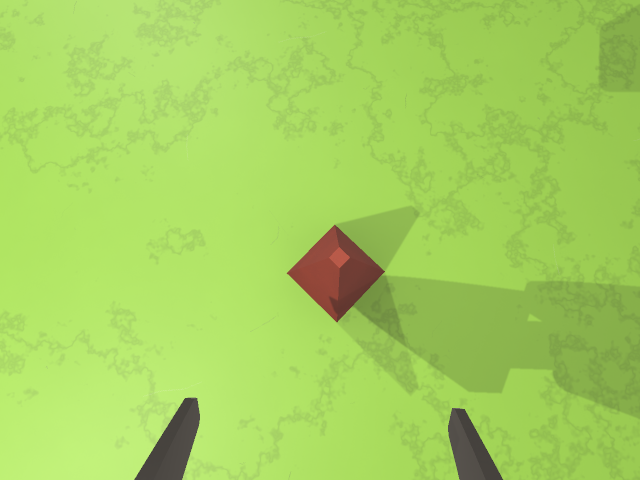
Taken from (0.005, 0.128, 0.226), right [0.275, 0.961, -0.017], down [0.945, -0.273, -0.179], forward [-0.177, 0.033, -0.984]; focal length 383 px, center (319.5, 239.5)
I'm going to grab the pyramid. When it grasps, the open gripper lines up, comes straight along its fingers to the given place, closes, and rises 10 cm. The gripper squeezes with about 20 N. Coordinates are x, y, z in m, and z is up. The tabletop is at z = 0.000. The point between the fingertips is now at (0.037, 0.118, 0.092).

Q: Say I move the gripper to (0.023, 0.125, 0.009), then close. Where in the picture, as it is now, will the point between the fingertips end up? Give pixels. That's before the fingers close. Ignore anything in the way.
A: (330, 342)

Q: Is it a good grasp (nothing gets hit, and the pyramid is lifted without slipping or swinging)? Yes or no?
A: No

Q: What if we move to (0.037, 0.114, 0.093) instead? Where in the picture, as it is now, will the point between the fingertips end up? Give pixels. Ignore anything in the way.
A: (310, 417)

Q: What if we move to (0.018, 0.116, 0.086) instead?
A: (303, 356)
